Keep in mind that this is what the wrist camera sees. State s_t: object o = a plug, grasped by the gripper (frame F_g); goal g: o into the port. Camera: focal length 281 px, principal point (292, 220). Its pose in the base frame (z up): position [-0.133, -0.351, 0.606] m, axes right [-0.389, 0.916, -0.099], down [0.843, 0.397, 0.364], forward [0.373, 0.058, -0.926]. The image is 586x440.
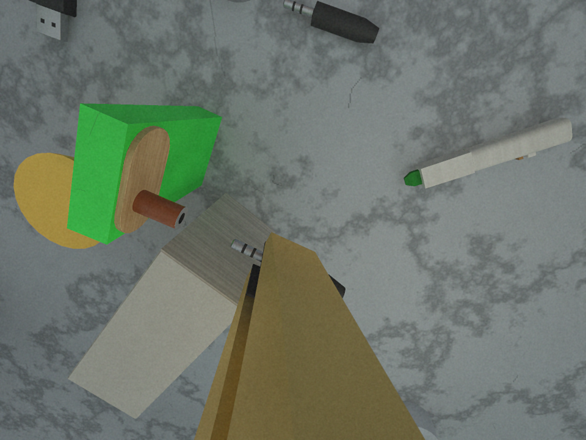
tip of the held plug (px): (232, 242)
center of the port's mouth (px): (181, 218)
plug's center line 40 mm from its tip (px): (333, 291)
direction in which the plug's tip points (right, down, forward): [-0.90, -0.44, -0.05]
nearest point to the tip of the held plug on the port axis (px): (233, 240)
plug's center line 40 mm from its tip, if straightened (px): (335, 286)
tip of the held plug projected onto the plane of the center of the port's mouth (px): (180, 221)
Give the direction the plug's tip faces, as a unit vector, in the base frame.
[-0.04, -1.00, -0.02]
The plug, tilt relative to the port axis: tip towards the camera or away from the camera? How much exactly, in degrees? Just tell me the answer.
0.0°
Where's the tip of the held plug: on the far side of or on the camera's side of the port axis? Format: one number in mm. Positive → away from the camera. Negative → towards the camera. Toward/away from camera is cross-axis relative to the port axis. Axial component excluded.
0.7
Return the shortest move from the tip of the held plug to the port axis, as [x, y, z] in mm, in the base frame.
[-1.1, 0.0, 0.1]
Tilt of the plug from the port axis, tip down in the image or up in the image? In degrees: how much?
up, 2.6°
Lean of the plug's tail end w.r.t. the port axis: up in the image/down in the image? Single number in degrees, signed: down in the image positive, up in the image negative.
2.6
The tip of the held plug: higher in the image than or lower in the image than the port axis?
lower
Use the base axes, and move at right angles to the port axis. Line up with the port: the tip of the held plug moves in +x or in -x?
-x
